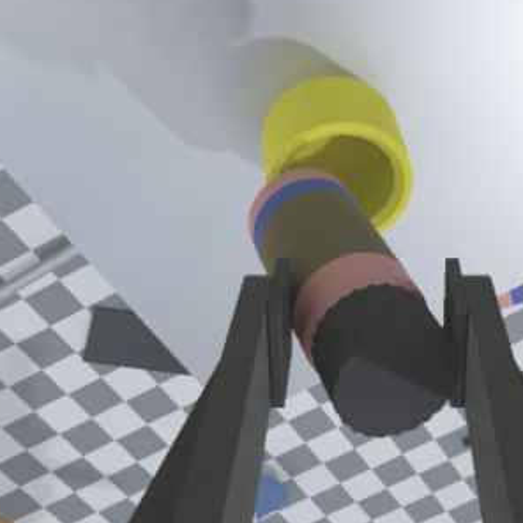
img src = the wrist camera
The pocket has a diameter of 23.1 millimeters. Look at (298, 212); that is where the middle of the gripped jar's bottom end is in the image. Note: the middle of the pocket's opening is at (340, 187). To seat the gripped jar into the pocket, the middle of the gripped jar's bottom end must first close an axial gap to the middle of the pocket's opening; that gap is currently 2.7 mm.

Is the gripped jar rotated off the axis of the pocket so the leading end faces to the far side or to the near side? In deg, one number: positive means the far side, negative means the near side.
4
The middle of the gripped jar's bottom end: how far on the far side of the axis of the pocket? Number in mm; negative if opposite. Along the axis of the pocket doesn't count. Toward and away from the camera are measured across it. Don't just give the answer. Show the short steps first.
Leading end at (298, 212), pocket at (340, 187)
Gap along the axis ≈ 2.7 mm
Pushed straight in, it lands at (297, 205)
Its miss has a component of 9.9 px to the far side
Scale that way ≈ 4.06 px/mm
Offset = 9.9 / 4.06 = 2.4 mm
Answer: 2.4
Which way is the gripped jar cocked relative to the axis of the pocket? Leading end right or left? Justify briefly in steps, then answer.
Leading end at (298, 212)
50 mm back along its center line: (382, 357)
If it were straight, that would be at (321, 390)
The difference has a component of 66.4 px right
At about 6.36 px/mm, that's 66.4 / 6.36 = 10.4 mm
Its back end leans asin(10.4 / 50) = 12° that way, so its leading end points left
Answer: left
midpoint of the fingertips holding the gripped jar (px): (367, 303)
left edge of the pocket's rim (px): (285, 197)
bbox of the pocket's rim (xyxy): [284, 139, 396, 233]
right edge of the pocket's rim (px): (396, 178)
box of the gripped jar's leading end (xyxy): [255, 173, 339, 250]
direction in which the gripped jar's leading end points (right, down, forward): [-0.33, -0.41, 0.85]
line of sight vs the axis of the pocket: 33°
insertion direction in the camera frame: [-0.14, -0.52, 0.84]
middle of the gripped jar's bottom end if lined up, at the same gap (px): (342, 195)
